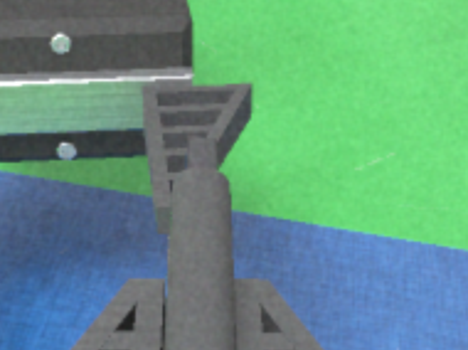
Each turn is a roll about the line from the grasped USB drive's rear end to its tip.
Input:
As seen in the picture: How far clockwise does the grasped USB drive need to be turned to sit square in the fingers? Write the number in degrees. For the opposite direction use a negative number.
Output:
-4
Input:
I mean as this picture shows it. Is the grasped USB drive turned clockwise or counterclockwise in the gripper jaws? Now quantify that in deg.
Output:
4° clockwise
